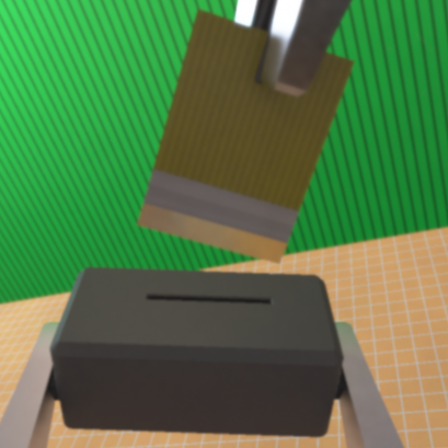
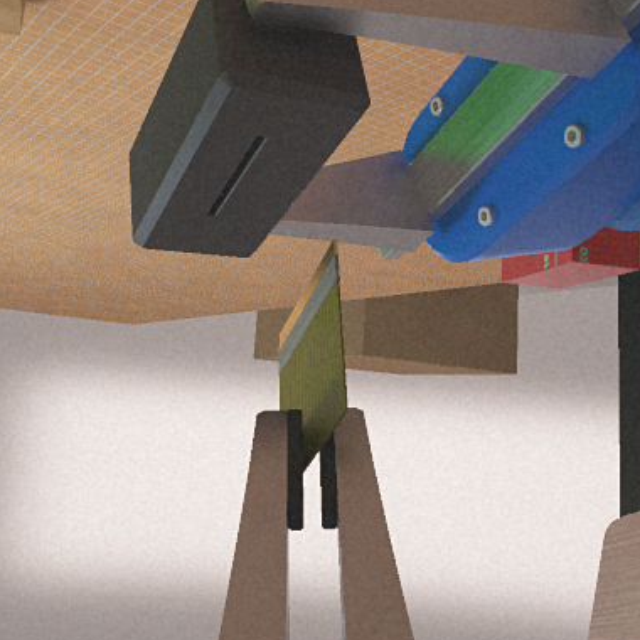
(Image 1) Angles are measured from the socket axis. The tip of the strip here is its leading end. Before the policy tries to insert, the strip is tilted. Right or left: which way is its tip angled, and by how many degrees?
Left, 16 degrees

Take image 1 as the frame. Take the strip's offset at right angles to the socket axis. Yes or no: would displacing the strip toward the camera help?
No

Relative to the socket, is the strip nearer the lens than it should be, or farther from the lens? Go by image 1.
Nearer

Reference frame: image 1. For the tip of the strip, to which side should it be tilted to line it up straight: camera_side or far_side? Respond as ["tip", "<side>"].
["tip", "far_side"]

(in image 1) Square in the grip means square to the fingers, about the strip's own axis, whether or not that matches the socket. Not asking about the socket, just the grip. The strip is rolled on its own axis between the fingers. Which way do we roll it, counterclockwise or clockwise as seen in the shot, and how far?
Counterclockwise, 23°

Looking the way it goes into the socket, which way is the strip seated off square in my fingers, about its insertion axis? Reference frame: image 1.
Clockwise
